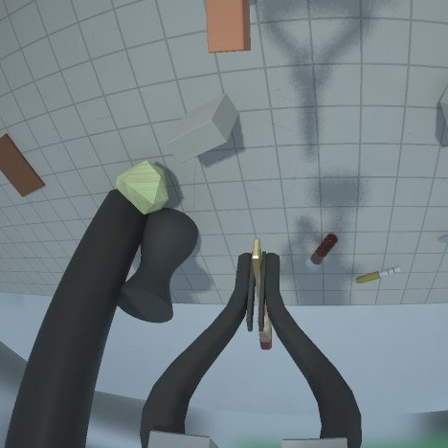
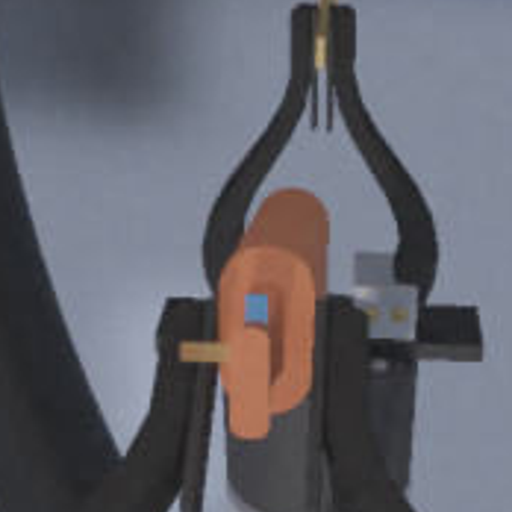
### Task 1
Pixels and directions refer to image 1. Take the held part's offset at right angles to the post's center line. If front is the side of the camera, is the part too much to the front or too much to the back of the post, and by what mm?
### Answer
Too much to the front, 7.1 mm.

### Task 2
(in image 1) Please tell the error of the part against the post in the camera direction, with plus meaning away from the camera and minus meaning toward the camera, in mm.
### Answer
-7.1 mm

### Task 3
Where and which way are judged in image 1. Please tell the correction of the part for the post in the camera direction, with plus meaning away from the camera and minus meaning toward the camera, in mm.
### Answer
+7.1 mm

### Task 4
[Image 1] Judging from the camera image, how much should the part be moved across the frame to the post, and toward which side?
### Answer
1.7 mm toward the right

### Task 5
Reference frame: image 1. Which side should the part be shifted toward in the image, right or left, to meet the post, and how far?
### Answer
Right, 1.7 mm

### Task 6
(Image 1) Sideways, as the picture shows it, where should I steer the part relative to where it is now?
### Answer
Further right

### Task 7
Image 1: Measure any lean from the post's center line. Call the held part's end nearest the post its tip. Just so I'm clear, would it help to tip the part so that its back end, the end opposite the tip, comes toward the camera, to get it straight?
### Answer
Yes

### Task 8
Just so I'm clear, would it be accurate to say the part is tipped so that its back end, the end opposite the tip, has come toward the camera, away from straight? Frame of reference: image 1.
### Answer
No

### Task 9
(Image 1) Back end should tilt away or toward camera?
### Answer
toward
